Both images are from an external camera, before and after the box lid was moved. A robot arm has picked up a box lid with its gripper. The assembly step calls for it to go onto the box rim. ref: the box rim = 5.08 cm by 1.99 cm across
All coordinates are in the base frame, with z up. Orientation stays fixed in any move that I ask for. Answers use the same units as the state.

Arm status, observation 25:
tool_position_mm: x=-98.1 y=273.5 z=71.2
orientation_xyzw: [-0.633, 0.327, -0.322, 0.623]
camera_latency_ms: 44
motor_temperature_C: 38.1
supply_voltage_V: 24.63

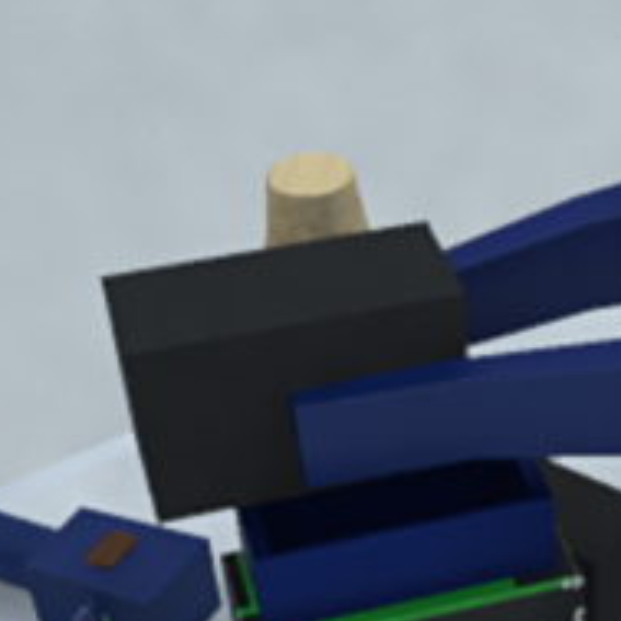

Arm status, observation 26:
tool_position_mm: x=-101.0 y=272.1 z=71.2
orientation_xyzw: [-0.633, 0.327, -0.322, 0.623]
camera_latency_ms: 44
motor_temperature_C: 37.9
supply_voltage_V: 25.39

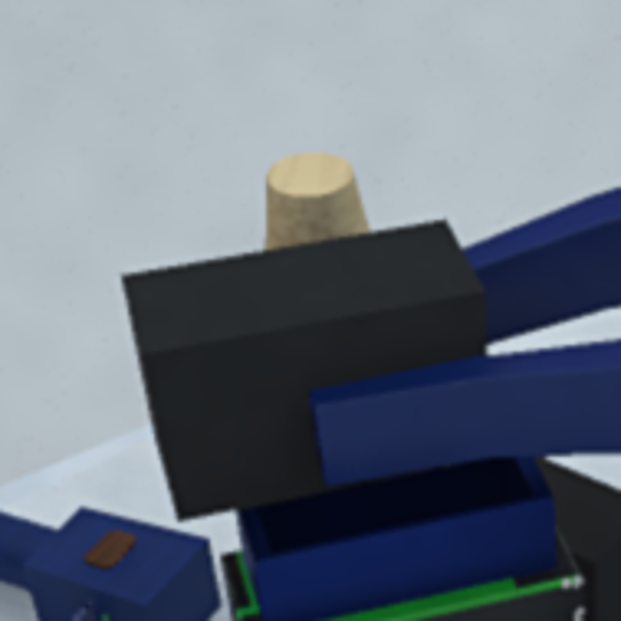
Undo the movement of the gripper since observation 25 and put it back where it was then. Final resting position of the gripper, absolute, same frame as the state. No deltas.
x=-98.1 y=273.5 z=71.2
